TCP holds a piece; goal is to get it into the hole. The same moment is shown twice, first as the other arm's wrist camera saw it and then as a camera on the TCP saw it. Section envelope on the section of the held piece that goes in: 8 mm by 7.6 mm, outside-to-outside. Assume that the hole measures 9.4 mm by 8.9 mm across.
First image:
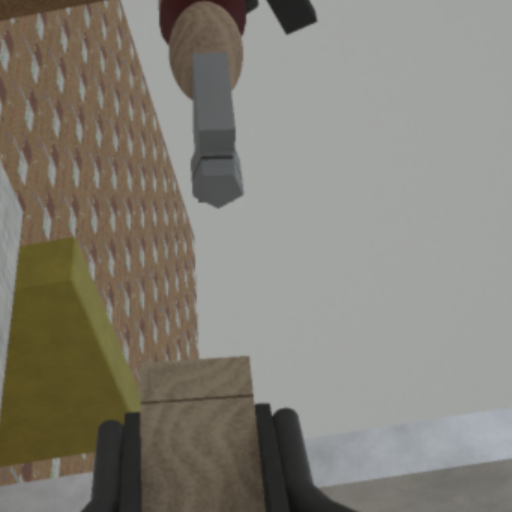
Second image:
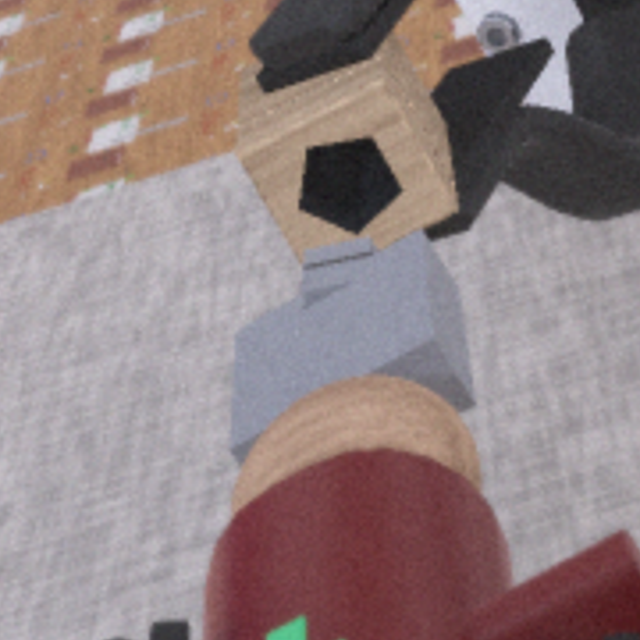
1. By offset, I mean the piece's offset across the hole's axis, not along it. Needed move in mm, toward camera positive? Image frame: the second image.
-6 mm
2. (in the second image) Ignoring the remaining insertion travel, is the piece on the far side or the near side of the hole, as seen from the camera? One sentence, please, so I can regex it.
It is on the near side.
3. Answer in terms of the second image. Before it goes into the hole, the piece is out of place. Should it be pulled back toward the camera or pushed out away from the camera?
Pushed out
